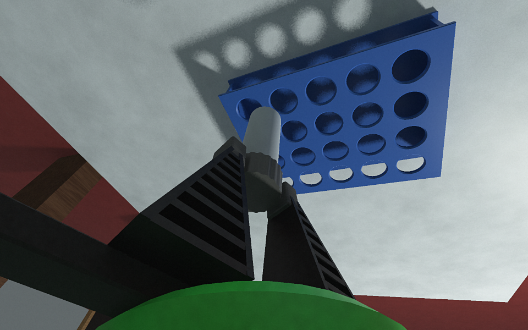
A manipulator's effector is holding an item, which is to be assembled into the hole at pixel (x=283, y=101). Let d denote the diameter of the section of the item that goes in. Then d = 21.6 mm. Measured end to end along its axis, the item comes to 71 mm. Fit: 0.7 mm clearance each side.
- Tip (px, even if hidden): (265, 120)
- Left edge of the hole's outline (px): (270, 98)
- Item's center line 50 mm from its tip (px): (257, 165)
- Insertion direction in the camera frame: [0.17, -0.67, 0.73]
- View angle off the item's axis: 28.6°
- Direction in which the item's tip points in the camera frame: [0.09, -0.62, 0.78]
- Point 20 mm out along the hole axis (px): (280, 113)
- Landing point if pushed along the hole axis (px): (274, 91)
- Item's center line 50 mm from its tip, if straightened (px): (250, 170)
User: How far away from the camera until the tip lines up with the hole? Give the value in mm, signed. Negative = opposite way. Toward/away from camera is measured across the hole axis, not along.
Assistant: +6.9
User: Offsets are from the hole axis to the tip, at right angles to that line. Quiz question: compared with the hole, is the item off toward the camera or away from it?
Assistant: Toward it
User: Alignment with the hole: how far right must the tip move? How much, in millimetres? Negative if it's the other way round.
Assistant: +9.3
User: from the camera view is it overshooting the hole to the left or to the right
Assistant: to the left
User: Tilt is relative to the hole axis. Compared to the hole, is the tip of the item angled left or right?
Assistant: Left.
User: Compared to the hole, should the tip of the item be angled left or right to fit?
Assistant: Right.
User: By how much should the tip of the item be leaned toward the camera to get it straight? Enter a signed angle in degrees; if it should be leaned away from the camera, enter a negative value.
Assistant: 4.8°
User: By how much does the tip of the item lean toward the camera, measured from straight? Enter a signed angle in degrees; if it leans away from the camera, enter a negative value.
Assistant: -4.8°
